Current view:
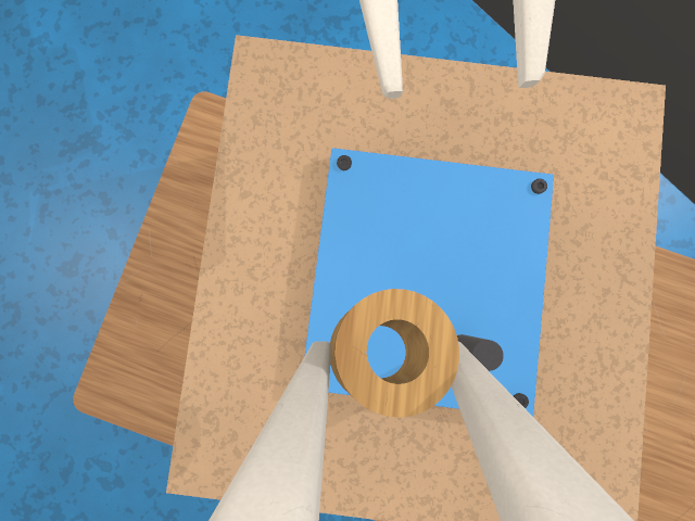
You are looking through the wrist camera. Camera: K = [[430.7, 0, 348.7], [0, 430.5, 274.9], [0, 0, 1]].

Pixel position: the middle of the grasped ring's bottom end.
[380, 351]
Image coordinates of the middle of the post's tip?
[488, 355]
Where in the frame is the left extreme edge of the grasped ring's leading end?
[329, 351]
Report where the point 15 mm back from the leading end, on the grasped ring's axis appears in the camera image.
[392, 351]
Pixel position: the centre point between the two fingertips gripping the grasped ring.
[386, 350]
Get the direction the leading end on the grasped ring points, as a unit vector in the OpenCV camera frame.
[-0.10, 0.18, 0.98]
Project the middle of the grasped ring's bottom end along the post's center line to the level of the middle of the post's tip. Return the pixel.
[376, 346]
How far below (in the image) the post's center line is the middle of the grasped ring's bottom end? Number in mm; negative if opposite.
-2.6
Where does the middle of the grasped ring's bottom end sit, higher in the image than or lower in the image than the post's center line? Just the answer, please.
higher
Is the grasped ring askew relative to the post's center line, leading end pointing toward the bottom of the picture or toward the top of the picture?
down
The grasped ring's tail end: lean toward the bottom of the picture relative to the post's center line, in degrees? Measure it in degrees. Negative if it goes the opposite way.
-5.4
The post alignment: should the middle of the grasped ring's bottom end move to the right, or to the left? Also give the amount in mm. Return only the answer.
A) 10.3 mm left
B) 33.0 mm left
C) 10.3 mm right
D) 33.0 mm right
D
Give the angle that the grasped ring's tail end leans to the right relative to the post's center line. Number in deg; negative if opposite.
5.9
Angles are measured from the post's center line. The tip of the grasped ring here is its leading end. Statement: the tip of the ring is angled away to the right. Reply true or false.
false
